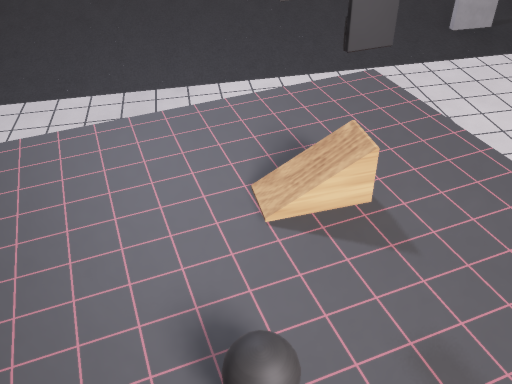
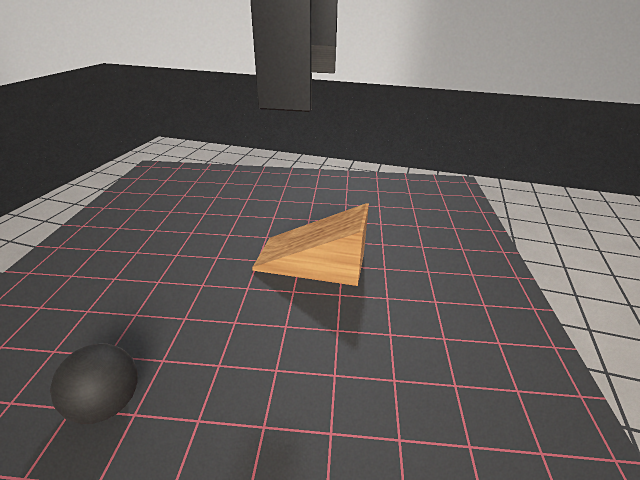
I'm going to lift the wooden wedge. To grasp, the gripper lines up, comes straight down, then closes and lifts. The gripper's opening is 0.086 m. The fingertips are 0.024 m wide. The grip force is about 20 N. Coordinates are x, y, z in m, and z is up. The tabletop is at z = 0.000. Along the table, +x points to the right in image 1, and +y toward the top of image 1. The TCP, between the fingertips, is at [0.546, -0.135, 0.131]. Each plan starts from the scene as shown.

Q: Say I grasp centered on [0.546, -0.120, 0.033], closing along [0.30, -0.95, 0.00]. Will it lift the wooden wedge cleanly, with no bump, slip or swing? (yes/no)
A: no

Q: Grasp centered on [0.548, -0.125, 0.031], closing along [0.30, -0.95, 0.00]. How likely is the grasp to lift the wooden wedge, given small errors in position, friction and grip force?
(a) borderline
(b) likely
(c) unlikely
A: a

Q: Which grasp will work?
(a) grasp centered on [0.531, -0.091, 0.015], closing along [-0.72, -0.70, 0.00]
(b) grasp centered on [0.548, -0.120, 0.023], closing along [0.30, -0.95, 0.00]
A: (b)

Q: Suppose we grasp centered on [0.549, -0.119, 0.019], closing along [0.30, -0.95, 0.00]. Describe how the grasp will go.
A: It's held firmly, and lifts cleanly.

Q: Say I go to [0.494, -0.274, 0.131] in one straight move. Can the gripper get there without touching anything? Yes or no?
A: Yes

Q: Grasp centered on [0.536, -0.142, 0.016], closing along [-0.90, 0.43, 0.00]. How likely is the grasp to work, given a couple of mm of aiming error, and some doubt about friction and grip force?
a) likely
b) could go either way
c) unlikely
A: c

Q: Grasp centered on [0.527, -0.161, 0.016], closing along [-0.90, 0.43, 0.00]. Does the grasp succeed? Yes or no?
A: No

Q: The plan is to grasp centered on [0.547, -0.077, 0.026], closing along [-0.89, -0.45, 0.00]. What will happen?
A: The fingers miss it, and close on air.

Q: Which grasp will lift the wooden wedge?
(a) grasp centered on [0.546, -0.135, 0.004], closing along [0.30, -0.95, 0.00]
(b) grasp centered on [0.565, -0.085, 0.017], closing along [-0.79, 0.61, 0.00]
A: (a)

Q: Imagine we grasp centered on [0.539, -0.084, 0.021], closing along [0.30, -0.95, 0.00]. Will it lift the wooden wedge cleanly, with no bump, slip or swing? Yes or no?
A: No
